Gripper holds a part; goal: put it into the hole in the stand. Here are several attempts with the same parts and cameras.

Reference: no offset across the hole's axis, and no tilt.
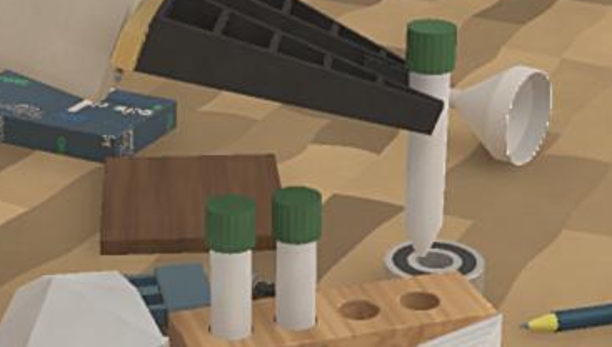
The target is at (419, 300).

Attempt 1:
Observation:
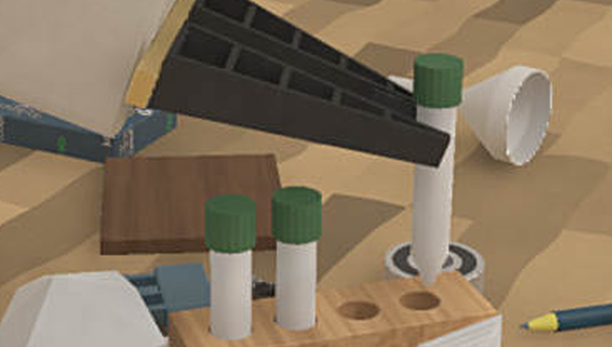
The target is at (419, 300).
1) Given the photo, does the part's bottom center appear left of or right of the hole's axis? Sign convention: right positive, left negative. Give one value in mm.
2.6
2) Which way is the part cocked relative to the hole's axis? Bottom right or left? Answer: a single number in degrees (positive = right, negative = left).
0.0
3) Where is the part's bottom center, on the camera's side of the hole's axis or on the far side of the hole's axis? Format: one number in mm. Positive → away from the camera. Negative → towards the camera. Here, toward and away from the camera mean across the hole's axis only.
5.0
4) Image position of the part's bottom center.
(428, 283)
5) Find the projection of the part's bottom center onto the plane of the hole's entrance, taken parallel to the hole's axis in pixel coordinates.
(427, 293)

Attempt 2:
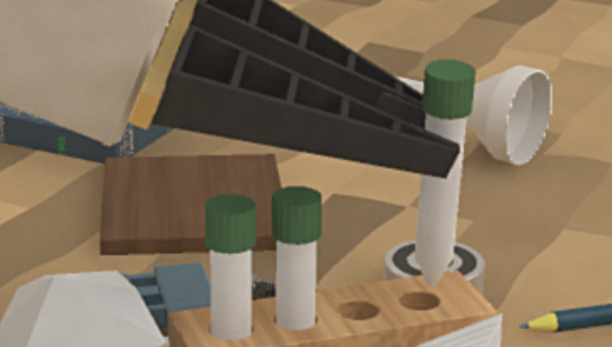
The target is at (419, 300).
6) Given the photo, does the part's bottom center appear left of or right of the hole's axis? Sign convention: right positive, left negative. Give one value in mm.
3.6
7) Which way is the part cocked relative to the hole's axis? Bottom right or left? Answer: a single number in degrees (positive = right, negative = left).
-1.9
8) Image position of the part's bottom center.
(431, 283)
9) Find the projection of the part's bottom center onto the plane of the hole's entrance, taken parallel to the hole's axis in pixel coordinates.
(430, 300)

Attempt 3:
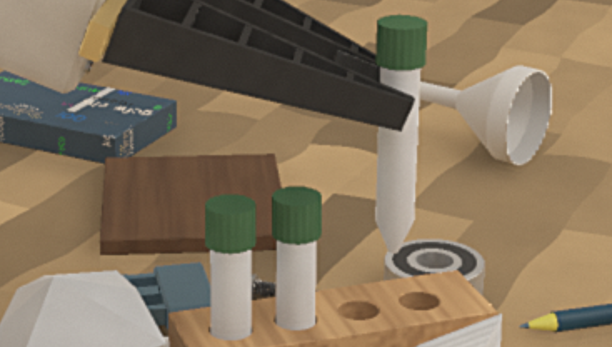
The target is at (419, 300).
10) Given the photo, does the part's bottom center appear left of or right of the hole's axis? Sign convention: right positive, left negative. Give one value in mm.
-9.1
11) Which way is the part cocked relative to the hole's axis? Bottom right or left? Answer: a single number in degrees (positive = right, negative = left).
0.0
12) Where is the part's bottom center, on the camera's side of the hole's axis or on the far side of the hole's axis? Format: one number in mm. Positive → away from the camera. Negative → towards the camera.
-1.3
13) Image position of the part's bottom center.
(393, 251)
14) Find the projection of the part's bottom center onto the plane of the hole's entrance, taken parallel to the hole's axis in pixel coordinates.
(391, 300)

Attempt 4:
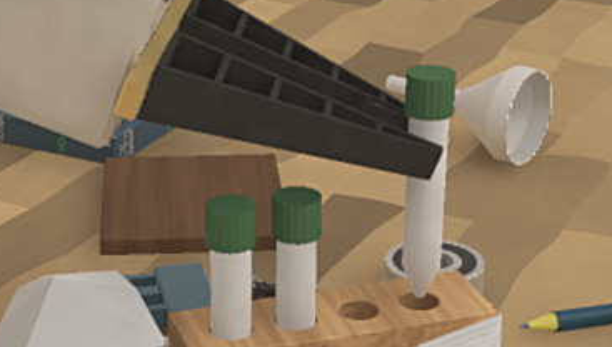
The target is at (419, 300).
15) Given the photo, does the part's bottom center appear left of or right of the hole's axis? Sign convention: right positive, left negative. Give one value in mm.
0.0
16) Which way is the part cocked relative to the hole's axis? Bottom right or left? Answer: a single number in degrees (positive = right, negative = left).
-0.3
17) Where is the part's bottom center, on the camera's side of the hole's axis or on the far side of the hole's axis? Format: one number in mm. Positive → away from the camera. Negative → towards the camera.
0.0
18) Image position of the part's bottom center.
(419, 295)
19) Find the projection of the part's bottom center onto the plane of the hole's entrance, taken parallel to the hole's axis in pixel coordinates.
(419, 300)

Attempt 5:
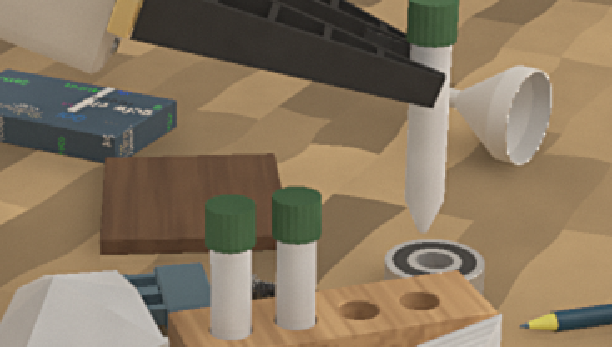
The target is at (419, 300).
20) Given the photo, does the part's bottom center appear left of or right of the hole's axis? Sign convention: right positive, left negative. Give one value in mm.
0.0
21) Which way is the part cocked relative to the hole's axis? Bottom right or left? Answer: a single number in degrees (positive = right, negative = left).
0.0
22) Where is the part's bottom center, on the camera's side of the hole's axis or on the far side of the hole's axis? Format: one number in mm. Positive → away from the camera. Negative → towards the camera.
-3.2
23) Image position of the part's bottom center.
(422, 230)
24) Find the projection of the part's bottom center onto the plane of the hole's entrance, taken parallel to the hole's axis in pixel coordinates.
(419, 304)
